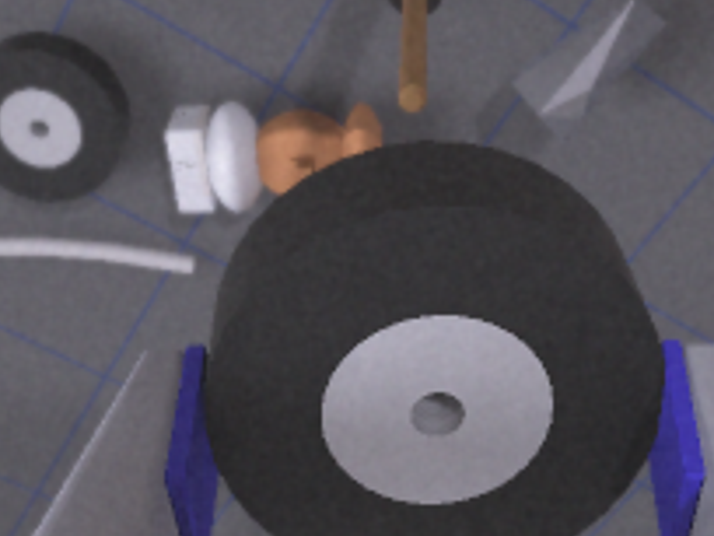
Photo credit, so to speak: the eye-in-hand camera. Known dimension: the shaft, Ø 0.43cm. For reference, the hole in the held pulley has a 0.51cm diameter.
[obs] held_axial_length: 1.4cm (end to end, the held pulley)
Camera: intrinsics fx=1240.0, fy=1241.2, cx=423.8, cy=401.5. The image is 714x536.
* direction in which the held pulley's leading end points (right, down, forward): [-0.08, -0.58, 0.81]
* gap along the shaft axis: 69 mm
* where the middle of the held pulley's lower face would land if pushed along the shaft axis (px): x=425, y=78
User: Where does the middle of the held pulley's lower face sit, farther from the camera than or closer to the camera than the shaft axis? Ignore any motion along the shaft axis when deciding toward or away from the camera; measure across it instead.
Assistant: closer
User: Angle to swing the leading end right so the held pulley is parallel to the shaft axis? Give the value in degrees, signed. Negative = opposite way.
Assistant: +4
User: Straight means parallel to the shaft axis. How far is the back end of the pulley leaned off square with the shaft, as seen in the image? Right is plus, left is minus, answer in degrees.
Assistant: 4°
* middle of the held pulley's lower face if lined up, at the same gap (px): x=407, y=361
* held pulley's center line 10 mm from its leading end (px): x=434, y=390
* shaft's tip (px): x=412, y=100
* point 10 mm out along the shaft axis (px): x=412, y=128
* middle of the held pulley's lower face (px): x=425, y=334
